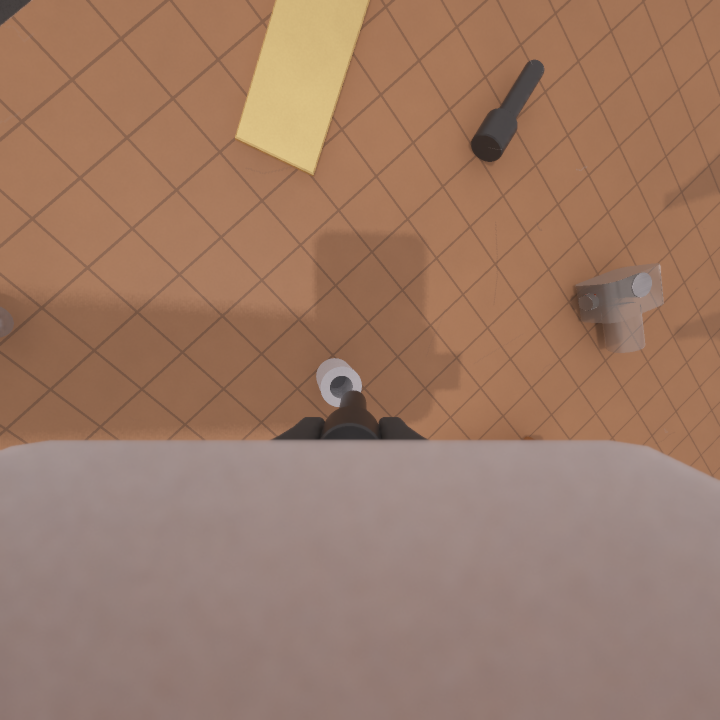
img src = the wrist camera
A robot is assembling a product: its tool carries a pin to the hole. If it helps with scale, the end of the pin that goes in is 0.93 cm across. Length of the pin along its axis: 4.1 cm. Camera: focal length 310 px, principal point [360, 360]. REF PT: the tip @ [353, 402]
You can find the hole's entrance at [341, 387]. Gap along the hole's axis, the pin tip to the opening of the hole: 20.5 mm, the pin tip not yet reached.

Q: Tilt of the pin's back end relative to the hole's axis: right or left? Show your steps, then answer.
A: Tip at [353, 402]
30 mm back along its center line: [351, 436]
If it were straight, that would be at [375, 436]
The difference has a component of 23.9 px left
At about 3.68 px/mm, that's 23.9 / 3.68 = 6.5 mm
Its back end leans asin(6.5 / 30) = 13° that way, so its tip points right
Answer: left
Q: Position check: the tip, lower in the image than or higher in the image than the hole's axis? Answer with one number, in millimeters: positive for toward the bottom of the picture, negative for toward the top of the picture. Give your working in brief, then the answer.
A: Tip at [353, 402], hole at [341, 387]
Gap along the axis ≈ 20.5 mm
Pushed straight in, it lands at [343, 388]
Its miss has a component of 1.4 px toward the bottom of the picture
Scale that way ≈ 2.29 px/mm
Offset = 1.4 / 2.29 = 0.6 mm
Answer: 0.6
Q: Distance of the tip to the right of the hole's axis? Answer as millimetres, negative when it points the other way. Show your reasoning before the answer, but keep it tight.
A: Tip at [353, 402], hole at [341, 387]
Gap along the axis ≈ 20.5 mm
Pushed straight in, it lands at [343, 388]
Its miss has a component of 2.4 px right
Scale that way ≈ 2.34 px/mm
Offset = 2.4 / 2.34 = 1.0 mm
Answer: 1.0
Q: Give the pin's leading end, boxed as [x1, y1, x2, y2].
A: [340, 390, 366, 415]
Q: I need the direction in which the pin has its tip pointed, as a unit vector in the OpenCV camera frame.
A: [0.00, -0.16, 0.99]
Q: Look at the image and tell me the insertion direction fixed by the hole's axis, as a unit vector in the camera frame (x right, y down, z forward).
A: [-0.22, -0.16, 0.96]
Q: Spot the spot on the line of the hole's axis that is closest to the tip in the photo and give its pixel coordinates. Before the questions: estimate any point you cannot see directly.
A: [350, 401]
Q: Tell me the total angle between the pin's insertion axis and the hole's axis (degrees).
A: 13°
